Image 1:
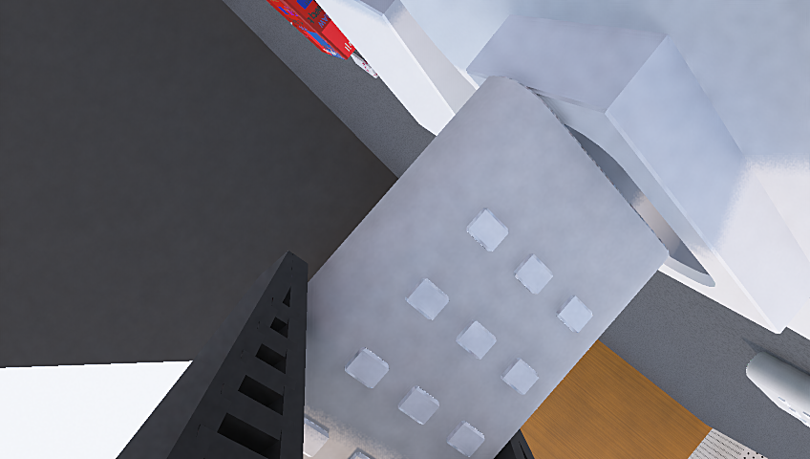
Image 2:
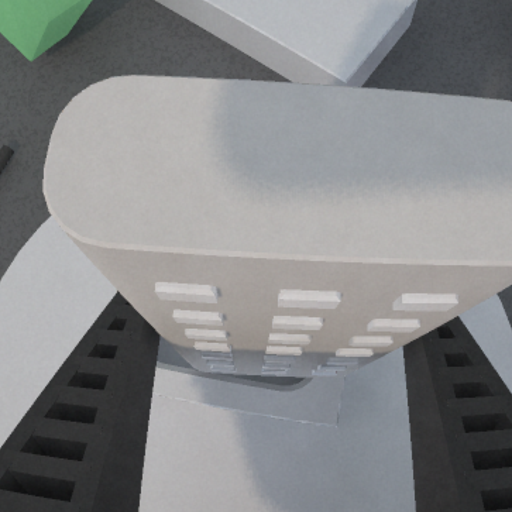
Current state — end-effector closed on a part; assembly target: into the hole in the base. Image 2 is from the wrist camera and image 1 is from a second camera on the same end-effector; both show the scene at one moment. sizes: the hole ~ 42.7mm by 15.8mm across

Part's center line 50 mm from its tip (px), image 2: (284, 305)
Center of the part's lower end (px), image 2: (272, 346)

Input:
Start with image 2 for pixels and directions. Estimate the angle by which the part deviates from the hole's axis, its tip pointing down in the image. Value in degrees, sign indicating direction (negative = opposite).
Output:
0
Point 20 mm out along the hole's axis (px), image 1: (546, 305)

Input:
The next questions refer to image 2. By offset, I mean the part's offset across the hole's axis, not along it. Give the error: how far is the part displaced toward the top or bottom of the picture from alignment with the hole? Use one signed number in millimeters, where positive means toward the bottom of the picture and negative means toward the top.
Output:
+1.1 mm

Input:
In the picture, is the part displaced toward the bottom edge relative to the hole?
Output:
Yes
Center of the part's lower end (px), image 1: (583, 171)
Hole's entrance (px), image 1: (625, 207)
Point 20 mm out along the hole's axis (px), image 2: (216, 328)

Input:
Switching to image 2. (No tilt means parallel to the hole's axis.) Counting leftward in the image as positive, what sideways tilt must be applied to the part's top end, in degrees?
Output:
3°

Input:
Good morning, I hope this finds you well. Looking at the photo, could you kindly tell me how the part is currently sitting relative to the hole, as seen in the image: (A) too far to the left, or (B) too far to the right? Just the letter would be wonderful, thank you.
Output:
B

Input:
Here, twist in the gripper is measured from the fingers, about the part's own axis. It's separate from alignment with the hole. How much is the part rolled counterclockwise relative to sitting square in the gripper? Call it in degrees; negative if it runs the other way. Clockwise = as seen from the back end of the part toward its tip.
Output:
-1
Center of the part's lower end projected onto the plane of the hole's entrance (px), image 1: (587, 165)
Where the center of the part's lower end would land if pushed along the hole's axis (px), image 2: (272, 347)
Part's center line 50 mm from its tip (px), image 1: (361, 425)

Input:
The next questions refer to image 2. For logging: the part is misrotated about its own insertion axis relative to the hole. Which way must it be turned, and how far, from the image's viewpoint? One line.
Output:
clockwise 7 degrees
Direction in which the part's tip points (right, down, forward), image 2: [-0.07, 0.41, 0.91]
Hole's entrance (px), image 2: (224, 341)

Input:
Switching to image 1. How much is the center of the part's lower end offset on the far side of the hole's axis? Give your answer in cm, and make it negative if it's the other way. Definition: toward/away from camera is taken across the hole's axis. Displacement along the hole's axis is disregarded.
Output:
-0.74

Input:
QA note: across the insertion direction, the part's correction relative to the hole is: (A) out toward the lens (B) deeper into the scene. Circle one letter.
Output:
B
